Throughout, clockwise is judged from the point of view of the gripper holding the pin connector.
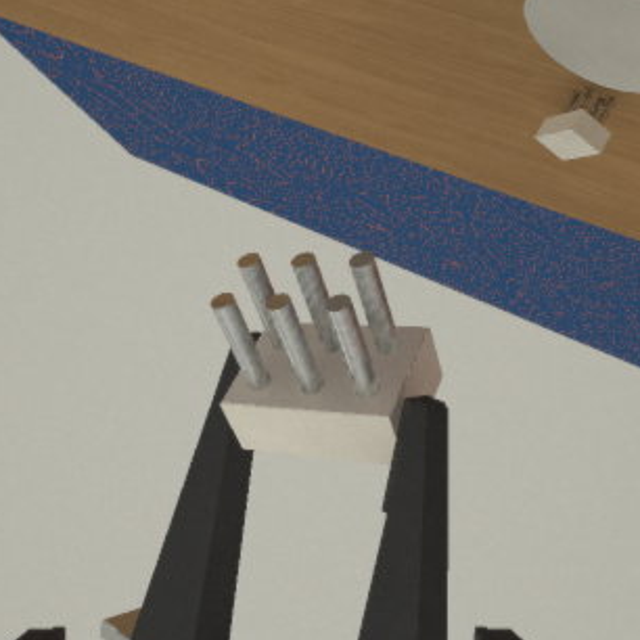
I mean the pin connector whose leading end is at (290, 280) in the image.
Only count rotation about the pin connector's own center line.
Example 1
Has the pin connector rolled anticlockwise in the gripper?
No
